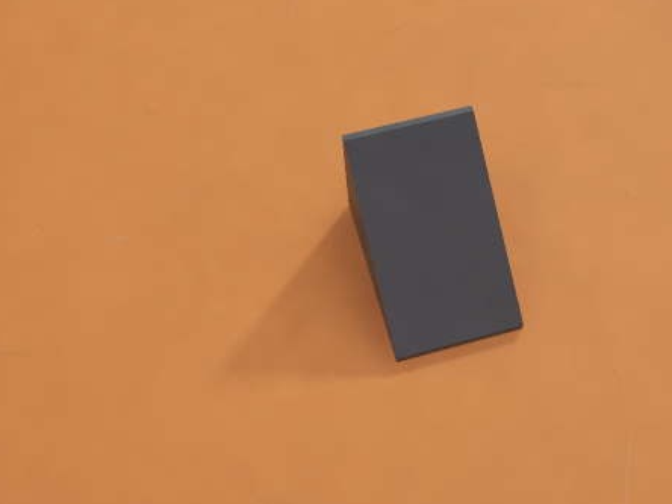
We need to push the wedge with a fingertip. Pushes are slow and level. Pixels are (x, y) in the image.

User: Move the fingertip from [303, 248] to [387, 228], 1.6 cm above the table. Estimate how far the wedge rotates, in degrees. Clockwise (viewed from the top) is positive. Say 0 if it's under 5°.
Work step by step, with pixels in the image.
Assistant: In the image, it goes mostly right.
The center of mass is at [425, 221]. Projected to the push's height, it's at [425, 216].
The push's line passes through the center of mass.
Pushing right, through the center of mass, slides it with almost no turn.
Answer: 0
